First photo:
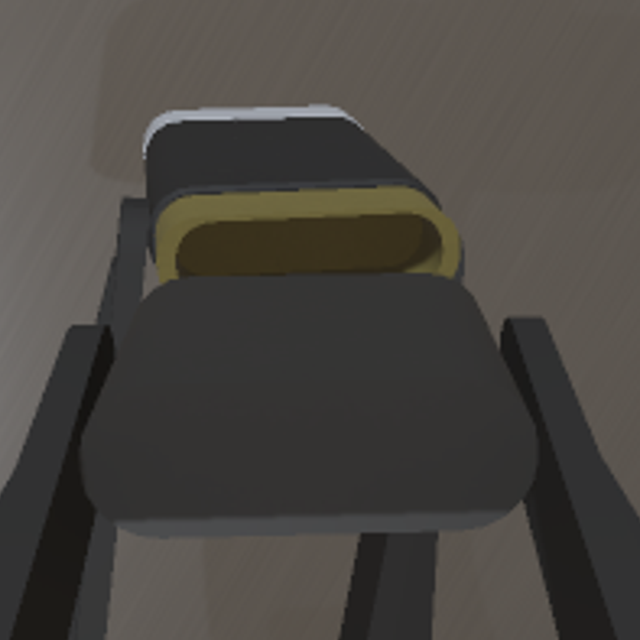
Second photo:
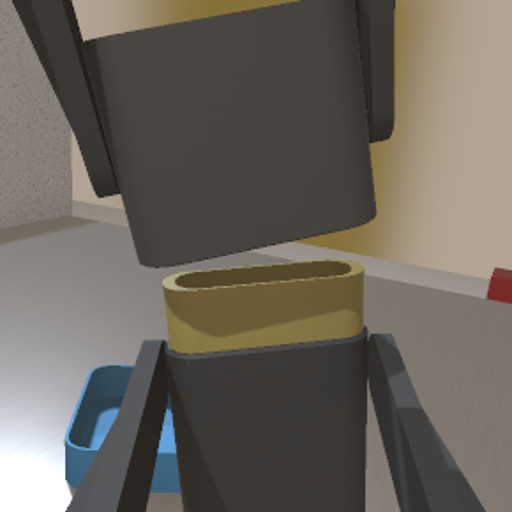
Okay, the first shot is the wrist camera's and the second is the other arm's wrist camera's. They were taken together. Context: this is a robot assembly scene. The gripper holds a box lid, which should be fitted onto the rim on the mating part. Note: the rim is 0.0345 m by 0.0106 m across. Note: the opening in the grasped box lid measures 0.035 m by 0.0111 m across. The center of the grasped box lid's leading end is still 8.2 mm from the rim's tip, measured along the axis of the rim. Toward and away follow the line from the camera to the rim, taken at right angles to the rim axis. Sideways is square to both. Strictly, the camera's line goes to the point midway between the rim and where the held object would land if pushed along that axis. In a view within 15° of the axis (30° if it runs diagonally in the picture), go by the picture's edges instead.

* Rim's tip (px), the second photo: [264, 273]

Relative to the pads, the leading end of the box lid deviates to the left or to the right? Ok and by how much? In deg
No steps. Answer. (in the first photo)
0°
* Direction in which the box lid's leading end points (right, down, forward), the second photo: [0.17, 0.90, 0.40]
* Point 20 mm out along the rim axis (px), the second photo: [258, 153]
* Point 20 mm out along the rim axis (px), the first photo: [340, 312]
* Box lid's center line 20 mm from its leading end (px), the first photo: [309, 407]
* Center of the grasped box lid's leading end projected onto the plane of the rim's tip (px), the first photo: [298, 312]

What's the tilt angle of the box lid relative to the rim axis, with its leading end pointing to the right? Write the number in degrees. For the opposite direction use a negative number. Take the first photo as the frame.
+7

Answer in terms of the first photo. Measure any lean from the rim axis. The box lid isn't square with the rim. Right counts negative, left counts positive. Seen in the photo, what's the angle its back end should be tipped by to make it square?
-7°
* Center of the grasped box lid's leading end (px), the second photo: [258, 236]
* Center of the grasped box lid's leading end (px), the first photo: [308, 335]
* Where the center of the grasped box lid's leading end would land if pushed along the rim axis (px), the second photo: [260, 286]

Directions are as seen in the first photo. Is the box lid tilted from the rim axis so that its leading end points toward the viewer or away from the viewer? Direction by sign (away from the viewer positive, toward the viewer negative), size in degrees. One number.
+3

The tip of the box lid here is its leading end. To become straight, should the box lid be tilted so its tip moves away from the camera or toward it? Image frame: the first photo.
It should be tilted so its tip moves toward the camera.
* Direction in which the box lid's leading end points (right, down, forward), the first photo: [-0.04, -0.27, 0.96]

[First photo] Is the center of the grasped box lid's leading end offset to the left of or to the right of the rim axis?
Left

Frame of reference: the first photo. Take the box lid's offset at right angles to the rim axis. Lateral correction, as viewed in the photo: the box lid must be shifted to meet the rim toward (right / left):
Right
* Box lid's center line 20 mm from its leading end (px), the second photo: [233, 102]

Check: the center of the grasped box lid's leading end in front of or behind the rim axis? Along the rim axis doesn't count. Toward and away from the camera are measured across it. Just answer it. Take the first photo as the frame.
Behind
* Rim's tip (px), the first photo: [311, 257]

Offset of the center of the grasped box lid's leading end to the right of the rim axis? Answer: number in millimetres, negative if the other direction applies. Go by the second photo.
-0.7

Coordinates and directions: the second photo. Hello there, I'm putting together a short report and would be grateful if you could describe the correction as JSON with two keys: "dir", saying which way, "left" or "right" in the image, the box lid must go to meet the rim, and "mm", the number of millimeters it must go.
{"dir": "right", "mm": 0.7}
